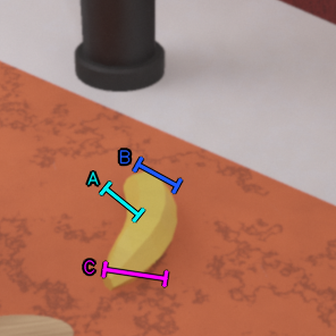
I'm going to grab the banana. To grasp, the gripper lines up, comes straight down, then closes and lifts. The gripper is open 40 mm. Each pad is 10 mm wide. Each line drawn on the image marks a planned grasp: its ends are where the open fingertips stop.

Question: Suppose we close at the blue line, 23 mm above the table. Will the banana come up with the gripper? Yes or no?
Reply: No
